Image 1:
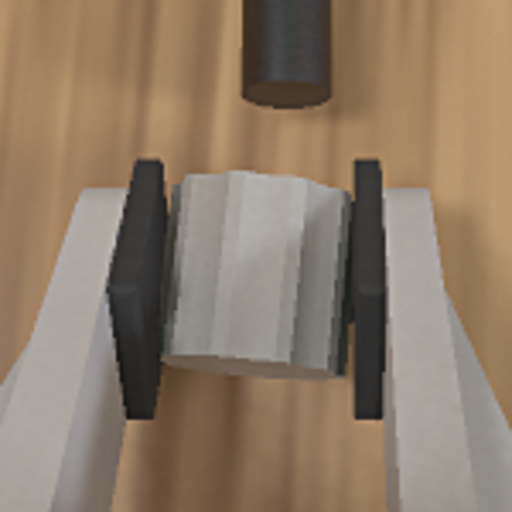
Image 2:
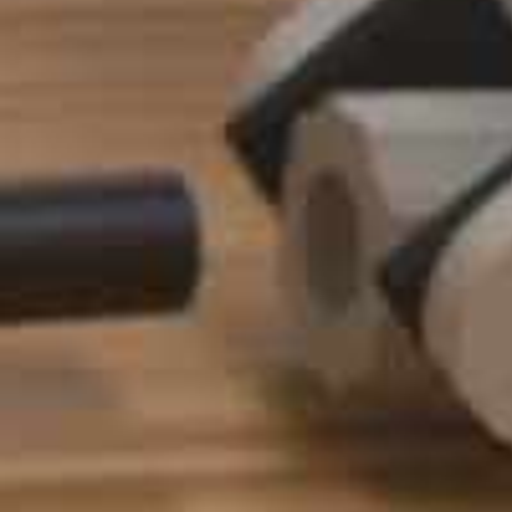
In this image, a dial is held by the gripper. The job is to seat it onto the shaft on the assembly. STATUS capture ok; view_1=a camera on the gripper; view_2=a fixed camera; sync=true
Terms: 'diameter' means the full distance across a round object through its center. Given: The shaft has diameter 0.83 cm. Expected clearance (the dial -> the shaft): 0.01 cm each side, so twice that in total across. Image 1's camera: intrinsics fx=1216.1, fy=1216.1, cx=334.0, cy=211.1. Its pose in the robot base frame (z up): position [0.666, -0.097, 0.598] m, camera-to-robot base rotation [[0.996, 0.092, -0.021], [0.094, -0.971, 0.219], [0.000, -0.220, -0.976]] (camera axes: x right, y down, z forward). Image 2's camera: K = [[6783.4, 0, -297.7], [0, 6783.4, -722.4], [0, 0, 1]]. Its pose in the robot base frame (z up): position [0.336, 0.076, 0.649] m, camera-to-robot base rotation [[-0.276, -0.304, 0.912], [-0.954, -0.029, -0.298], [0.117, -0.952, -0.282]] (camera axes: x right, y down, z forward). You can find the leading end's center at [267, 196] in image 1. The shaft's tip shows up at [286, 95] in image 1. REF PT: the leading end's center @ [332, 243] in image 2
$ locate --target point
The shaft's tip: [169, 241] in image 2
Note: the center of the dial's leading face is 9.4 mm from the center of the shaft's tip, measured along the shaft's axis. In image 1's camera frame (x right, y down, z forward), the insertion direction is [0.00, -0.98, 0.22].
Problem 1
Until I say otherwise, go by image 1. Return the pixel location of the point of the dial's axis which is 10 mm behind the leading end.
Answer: [255, 308]

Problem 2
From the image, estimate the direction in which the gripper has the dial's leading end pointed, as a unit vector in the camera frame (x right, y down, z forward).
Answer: [0.09, -0.97, 0.23]

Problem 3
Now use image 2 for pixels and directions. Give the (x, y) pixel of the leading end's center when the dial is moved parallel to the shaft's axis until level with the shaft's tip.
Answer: [182, 252]

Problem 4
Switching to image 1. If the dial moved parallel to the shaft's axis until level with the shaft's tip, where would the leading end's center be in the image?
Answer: [268, 94]

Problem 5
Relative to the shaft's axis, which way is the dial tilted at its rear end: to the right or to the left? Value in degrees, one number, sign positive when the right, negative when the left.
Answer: -5.2

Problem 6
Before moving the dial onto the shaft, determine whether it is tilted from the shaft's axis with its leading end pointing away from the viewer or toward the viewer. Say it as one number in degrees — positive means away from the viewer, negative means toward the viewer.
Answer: 0.1

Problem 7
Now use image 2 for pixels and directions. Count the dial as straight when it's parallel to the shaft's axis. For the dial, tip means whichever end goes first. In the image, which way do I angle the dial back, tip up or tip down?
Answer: Tip down

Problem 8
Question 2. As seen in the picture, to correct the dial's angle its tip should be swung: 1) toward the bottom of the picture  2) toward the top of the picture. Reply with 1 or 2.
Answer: 1
